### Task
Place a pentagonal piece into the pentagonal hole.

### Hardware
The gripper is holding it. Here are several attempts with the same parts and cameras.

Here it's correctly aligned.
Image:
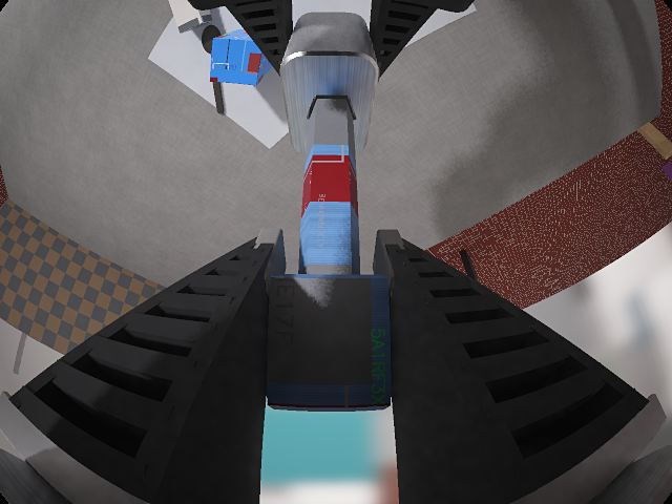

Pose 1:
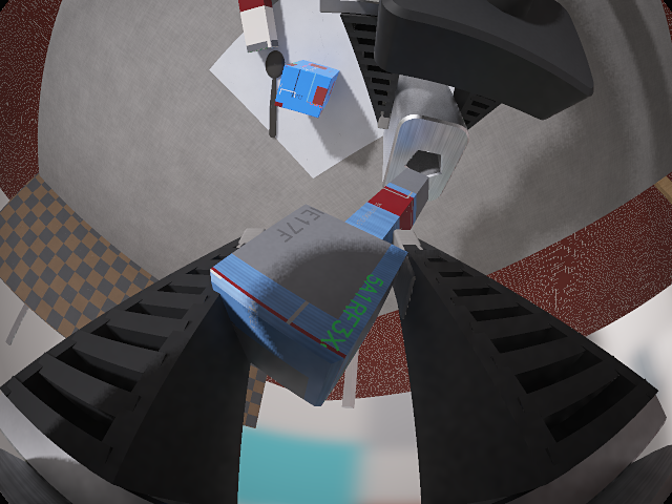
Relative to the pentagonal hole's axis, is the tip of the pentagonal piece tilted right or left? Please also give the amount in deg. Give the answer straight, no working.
Right, 14°
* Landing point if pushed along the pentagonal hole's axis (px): (411, 166)
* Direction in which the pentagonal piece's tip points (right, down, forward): [0.49, -0.50, 0.71]

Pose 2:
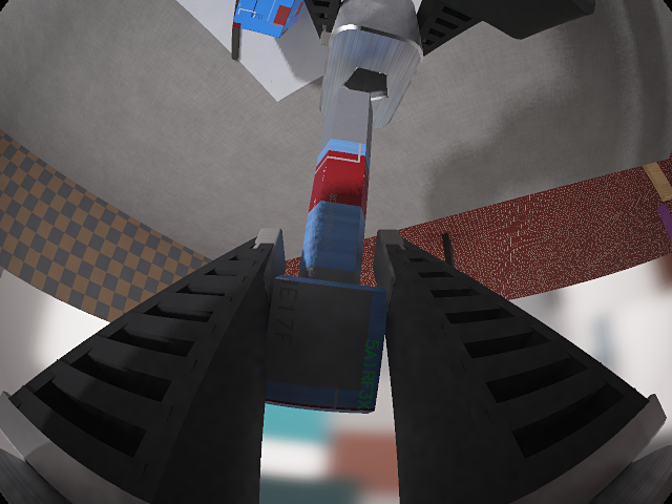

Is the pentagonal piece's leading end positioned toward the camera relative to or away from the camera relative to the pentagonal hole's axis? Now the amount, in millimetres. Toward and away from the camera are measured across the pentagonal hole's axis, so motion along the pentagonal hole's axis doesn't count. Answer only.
Toward, 0.8 mm

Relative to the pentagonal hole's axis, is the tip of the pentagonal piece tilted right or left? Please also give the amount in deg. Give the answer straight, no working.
Left, 1°
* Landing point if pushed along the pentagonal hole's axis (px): (355, 82)
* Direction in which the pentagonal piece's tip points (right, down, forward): [0.12, -0.96, 0.24]
